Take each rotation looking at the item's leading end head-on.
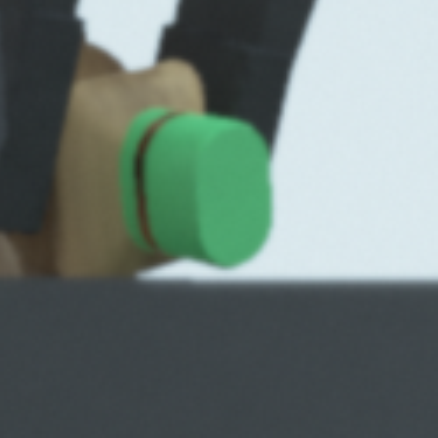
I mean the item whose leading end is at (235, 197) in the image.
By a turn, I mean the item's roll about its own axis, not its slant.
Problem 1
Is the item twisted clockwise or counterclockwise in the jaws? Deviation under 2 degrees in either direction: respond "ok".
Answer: counterclockwise

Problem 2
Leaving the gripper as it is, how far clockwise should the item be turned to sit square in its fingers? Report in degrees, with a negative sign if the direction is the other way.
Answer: 17
